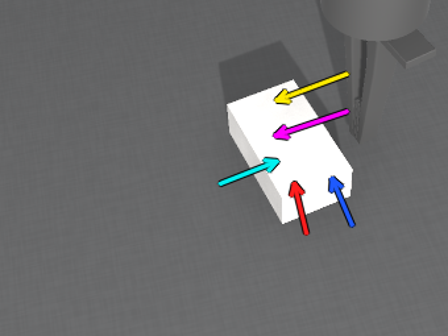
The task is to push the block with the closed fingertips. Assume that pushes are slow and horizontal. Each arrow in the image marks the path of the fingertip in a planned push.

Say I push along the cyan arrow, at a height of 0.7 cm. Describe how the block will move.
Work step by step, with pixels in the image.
The push goes from (220, 183) to (276, 161).
In the image, it goes mostly right.
The center of mass is at (288, 149). Projected to the push's height, it's at (288, 157).
The push's line passes through the center of mass.
Pushing right, through the center of mass, slides it with almost no turn.
Answer: It slides along with almost no turn.
